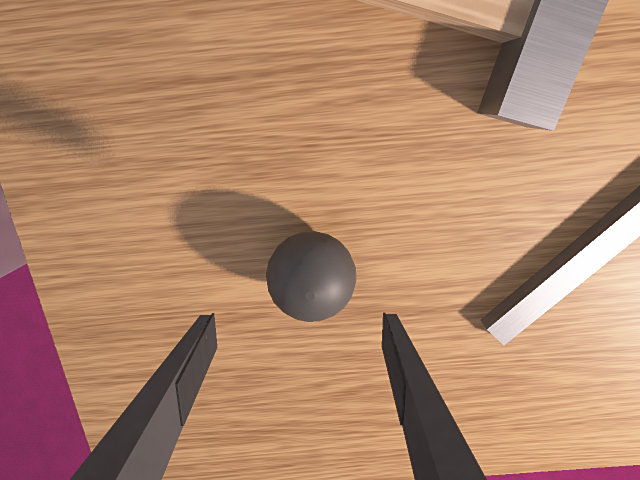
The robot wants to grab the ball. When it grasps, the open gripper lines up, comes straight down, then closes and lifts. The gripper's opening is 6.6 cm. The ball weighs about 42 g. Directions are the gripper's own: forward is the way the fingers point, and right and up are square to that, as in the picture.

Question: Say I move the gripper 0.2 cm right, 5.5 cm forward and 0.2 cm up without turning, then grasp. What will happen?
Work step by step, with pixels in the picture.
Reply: Open fingertips: (244, 272) and (371, 272)
Their height above the table: 4.3 cm
Way in: clear.
The fingers overlap it by 0.8 cm from their tips.
They meet a corner or a slope.
That's too steep for friction to hold.
Answer: It slips out of the fingers as they lift.

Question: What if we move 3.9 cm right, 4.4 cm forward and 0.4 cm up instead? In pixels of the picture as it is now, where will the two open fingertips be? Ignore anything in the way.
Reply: (315, 276) and (449, 275)

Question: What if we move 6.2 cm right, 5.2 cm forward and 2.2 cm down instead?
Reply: (360, 315) and (485, 315)
